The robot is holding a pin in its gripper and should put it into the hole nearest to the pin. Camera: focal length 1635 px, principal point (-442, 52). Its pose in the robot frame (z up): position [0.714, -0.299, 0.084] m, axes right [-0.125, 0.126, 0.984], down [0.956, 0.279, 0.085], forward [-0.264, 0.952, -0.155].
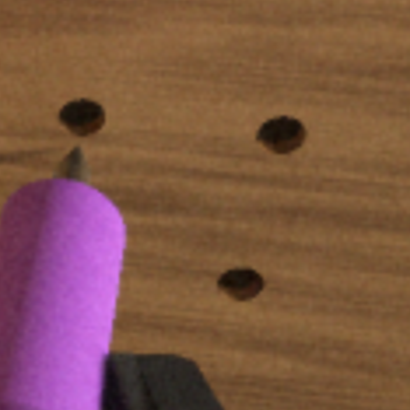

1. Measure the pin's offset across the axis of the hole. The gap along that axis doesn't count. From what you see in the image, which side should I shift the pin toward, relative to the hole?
The right

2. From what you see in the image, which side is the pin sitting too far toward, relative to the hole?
The left

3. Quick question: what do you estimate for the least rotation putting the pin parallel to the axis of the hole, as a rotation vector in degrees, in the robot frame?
[-7, -8, 3]

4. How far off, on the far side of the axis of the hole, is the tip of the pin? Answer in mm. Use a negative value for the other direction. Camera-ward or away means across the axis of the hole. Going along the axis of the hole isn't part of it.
3.7

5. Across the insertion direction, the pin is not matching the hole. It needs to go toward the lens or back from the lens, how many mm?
Toward the lens, 3.7 mm.

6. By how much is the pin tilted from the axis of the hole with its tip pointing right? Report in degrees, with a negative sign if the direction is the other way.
10

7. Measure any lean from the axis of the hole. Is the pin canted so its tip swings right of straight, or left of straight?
Right

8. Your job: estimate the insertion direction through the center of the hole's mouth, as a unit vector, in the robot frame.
[-0.74, 0.67, 0.00]

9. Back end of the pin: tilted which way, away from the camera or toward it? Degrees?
Toward the camera, 6°

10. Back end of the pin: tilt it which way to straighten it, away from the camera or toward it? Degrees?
Away from the camera, 6°

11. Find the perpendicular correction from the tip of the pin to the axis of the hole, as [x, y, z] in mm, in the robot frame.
[-2.6, -2.8, -0.2]
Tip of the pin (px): (78, 146)
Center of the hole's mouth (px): (81, 117)
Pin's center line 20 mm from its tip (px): (58, 244)
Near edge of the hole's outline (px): (78, 99)

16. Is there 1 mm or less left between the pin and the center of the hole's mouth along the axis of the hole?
Yes
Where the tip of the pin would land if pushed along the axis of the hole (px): (78, 145)
